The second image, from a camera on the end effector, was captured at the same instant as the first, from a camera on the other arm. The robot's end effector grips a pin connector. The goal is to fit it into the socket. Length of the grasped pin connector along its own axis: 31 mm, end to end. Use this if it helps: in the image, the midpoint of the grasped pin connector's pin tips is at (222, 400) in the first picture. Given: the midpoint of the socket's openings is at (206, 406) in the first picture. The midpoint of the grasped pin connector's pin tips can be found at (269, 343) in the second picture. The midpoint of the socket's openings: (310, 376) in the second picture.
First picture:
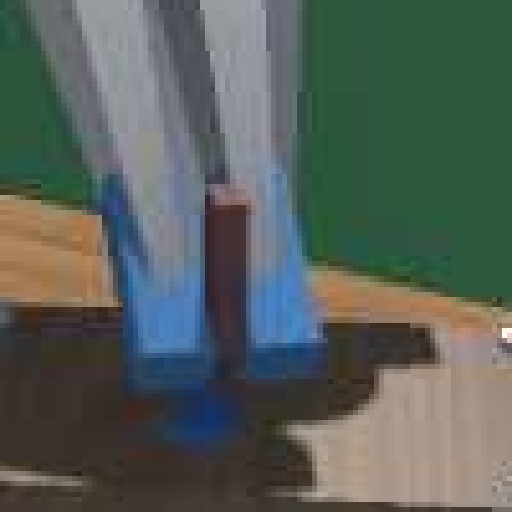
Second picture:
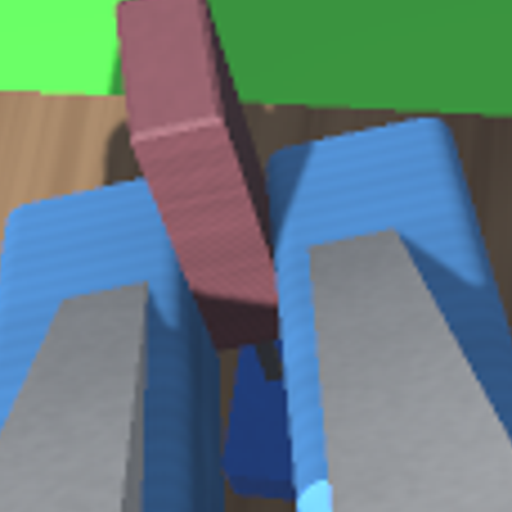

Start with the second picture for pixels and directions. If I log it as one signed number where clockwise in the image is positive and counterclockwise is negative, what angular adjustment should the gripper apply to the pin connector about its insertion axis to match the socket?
17.2°
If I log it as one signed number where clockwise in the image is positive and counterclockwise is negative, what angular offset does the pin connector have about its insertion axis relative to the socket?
-17.2°
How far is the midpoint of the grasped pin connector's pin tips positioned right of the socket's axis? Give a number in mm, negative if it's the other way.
-2
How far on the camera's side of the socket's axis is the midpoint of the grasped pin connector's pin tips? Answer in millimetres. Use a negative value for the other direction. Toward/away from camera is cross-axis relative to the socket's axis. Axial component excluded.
-2
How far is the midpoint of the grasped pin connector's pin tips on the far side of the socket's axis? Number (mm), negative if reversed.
2
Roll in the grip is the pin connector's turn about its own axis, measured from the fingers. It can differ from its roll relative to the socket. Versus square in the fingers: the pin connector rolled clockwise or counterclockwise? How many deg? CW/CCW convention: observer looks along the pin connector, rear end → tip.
0.0°
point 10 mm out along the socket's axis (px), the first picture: (207, 342)
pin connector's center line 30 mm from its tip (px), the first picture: (226, 202)
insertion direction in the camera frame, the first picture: [-0.04, 0.88, 0.48]
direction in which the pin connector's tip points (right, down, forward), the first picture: [-0.04, 0.88, 0.48]
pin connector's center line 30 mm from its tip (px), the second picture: (170, 69)
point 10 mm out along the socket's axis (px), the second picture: (284, 298)
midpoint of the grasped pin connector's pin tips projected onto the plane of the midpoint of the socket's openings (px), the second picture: (274, 355)
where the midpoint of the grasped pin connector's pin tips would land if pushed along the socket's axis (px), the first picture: (222, 410)
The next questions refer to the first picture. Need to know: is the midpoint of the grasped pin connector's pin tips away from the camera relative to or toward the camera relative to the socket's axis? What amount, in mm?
toward, 1 mm
